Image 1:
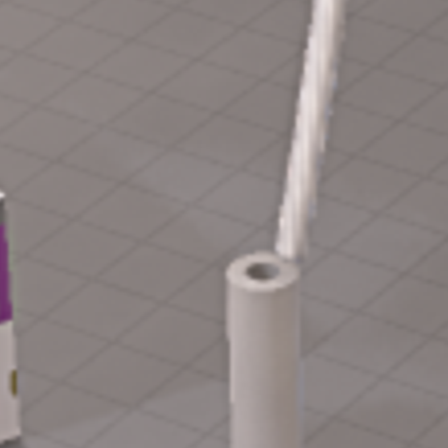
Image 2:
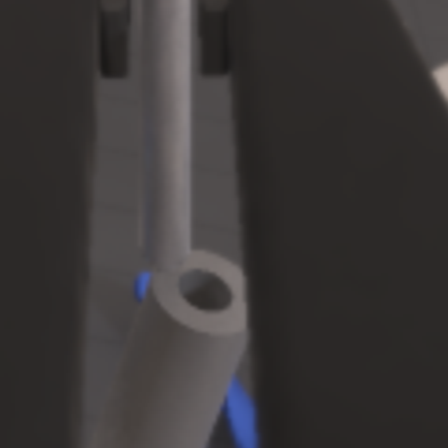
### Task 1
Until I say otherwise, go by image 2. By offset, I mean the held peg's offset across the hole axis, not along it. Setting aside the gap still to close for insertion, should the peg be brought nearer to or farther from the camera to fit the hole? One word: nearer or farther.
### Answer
nearer
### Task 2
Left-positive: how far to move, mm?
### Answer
-4.3 mm
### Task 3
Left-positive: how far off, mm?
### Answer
4.3 mm
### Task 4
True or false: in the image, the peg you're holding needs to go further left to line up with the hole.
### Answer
False
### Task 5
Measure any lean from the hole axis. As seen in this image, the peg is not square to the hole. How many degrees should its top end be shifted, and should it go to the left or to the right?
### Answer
16 degrees, to the right
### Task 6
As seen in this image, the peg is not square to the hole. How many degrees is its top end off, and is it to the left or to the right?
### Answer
16 degrees, to the left
